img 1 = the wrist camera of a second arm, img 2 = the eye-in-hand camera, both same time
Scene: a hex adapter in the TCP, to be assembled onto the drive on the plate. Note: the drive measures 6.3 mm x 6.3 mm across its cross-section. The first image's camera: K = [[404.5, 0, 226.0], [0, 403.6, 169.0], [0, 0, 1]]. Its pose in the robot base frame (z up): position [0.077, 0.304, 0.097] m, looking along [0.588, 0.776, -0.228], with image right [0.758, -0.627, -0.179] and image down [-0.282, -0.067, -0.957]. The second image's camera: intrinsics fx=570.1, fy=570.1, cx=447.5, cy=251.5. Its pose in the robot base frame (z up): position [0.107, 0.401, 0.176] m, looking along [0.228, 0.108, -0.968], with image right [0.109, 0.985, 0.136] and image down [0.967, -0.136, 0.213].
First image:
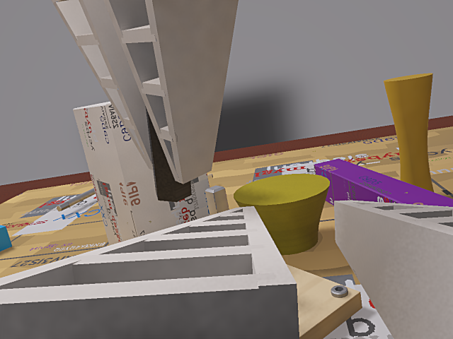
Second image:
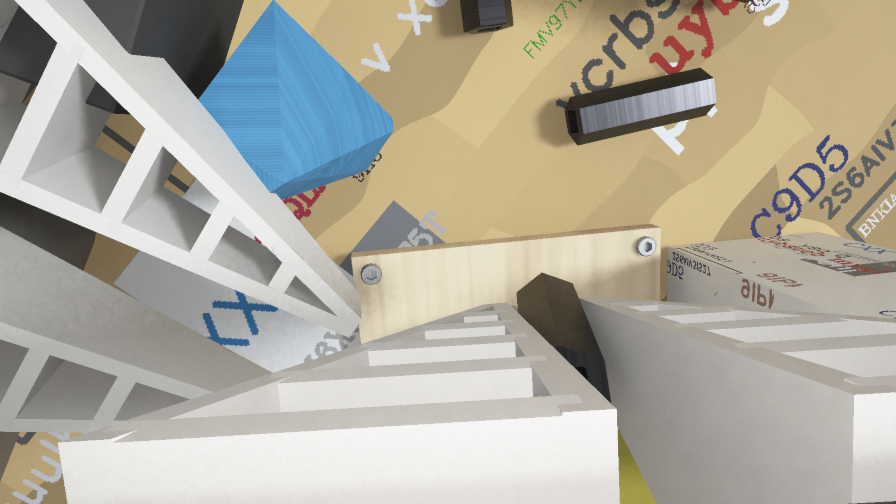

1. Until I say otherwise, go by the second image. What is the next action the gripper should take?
Swing the hex adapter's tail end 13.2° right, pivoting on its leading end. Turn it 7.5° clockwise, as seen from its tail end. Shift the hex adapter 3 mm right and 19 mm down in the image. Then push it straight on.
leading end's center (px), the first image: (173, 194)
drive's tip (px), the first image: (214, 187)
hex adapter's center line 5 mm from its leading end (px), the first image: (172, 182)
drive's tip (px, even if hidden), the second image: (549, 374)
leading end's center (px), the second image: (546, 302)
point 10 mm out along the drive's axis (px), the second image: (563, 393)
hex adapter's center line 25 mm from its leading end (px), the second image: (556, 345)
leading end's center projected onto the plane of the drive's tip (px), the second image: (541, 297)
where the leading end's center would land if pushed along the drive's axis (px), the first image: (175, 203)
